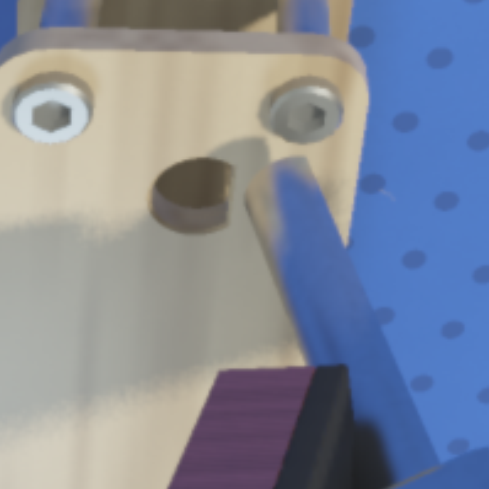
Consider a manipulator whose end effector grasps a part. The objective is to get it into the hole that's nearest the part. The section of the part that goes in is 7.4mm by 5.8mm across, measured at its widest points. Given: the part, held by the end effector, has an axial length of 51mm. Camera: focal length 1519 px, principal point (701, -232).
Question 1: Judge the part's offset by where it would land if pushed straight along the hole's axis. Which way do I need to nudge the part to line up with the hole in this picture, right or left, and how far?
Left, 7.4 mm
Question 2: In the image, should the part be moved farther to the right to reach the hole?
No
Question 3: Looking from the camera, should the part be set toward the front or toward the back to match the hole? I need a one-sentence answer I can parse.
It should be set toward the back.
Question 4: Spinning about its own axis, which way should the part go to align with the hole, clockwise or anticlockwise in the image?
It should go clockwise.
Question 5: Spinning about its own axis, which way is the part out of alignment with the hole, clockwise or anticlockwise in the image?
It's out anticlockwise.
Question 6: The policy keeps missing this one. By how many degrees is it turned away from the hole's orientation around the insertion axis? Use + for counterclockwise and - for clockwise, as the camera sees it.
14°
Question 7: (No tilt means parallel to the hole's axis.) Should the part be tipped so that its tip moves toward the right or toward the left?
Its tip should move toward the right.
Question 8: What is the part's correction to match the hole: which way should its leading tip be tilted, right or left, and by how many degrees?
Right, 15 degrees
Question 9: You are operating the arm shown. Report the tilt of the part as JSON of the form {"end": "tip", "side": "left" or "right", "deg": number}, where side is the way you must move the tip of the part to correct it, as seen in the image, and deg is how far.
{"end": "tip", "side": "right", "deg": 15}
